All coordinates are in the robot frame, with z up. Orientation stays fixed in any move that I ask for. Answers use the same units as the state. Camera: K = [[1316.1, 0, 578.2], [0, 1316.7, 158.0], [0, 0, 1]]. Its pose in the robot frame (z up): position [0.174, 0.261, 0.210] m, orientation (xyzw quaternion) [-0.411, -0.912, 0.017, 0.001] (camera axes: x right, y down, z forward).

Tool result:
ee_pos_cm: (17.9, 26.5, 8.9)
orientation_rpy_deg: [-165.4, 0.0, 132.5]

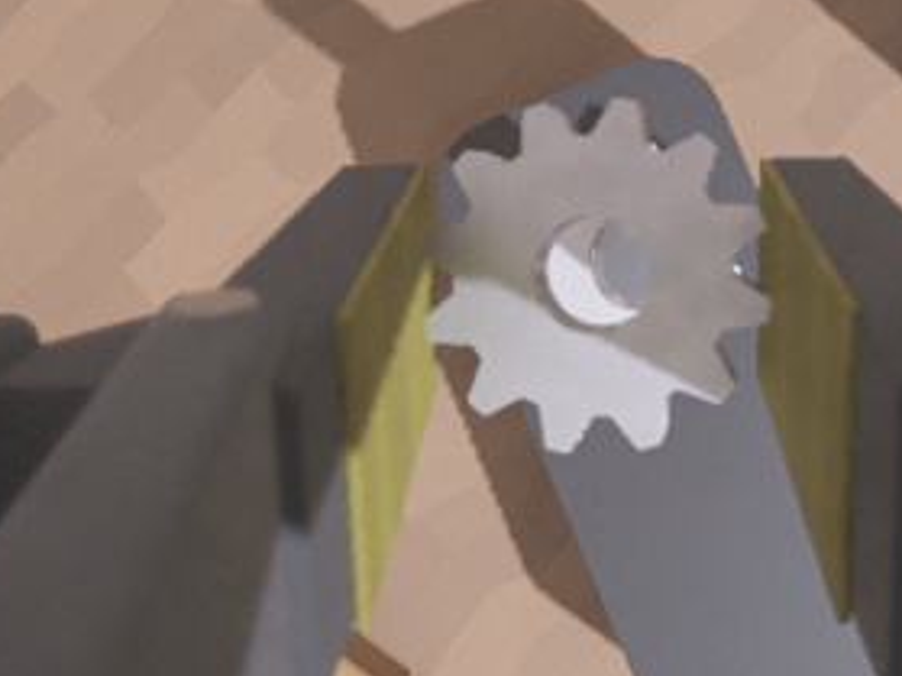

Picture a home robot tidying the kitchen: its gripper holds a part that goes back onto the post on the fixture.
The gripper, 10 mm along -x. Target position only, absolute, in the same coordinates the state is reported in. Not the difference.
(16.9, 26.5, 8.9)
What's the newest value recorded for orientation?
[-165.4, 0.0, 132.5]
